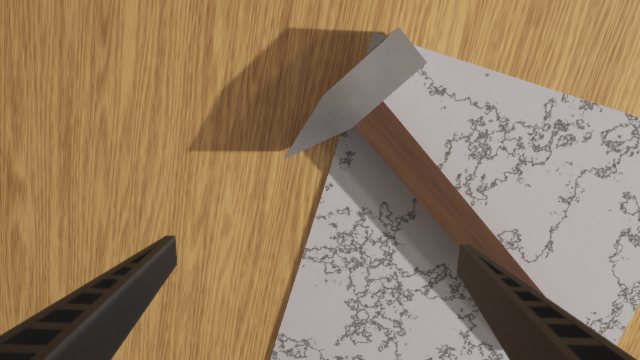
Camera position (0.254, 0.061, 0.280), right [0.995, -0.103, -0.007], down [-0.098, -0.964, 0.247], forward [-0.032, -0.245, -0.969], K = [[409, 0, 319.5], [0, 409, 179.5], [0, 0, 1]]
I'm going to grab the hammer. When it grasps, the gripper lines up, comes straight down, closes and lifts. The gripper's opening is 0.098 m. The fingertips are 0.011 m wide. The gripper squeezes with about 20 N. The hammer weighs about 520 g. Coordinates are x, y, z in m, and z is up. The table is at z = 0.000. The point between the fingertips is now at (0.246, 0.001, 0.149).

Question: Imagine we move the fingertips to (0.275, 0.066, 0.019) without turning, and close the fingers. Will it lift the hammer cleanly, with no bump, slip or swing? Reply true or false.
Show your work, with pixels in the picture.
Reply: Open fingertips: (276, 59) and (435, 64)
Their height above the table: 0.019 m
Way in: clear.
The fingers overlap it by 0.007 m from their tips.
Width at the pads: 0.040 m
Once gripped, the pads press on it about 15° from head-on.
Weight: about 520 g
Center of mass: (373, 113), 0.031 m horizontally from the middle of where it's gripped
That's more twist than the pads can resist.
Answer: false

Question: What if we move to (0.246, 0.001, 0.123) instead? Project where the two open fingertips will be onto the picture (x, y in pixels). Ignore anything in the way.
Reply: (198, 223) and (437, 230)

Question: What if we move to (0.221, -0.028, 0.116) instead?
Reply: (159, 285) and (379, 291)
